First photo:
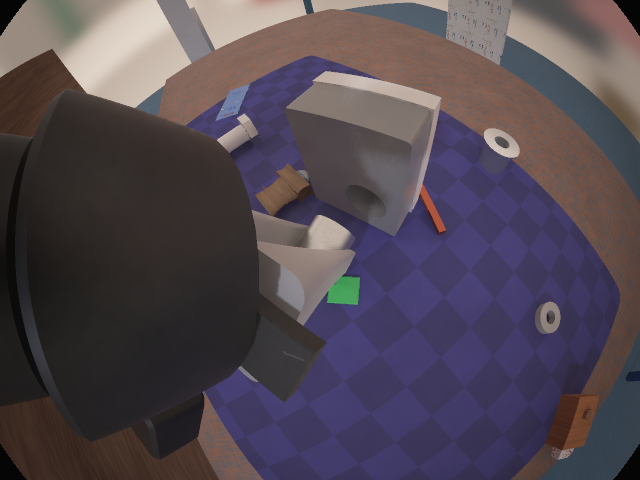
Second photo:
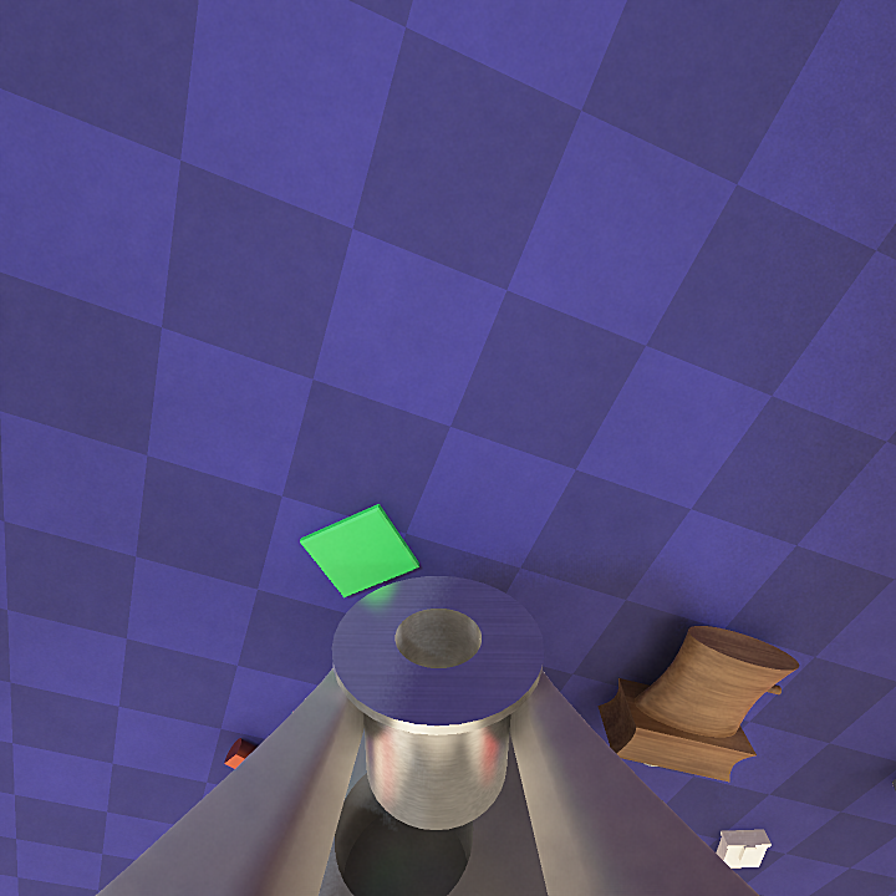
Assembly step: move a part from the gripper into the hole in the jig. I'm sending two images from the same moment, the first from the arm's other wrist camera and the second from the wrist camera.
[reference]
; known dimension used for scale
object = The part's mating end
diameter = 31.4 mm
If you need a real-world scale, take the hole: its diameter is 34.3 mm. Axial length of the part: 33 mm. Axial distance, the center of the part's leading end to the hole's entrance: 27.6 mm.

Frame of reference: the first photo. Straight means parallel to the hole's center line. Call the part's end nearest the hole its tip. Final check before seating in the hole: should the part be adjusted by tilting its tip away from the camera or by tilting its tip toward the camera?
It should be adjusted by tilting its tip 7.0° away from the camera.

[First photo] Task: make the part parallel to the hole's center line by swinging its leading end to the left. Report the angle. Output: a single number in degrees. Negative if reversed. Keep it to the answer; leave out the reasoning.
-2.9

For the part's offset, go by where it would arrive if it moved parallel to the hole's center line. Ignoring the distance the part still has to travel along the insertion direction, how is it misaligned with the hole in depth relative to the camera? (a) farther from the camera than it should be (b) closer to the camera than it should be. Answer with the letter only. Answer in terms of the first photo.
a

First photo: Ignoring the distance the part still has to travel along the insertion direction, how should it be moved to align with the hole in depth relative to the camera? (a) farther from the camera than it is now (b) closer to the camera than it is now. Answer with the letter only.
b
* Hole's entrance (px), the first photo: (365,202)
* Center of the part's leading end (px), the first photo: (335,227)
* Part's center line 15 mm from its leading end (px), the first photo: (323,246)
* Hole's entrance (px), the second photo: (404,826)
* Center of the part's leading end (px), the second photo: (436,756)
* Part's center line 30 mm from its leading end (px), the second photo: (438,648)
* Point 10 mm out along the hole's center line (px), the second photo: (403,804)
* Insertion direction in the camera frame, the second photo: [-0.02, 0.89, 0.45]
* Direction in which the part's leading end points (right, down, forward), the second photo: [-0.02, 0.94, 0.33]
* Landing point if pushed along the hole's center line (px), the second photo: (435,823)
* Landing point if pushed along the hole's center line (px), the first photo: (355,198)
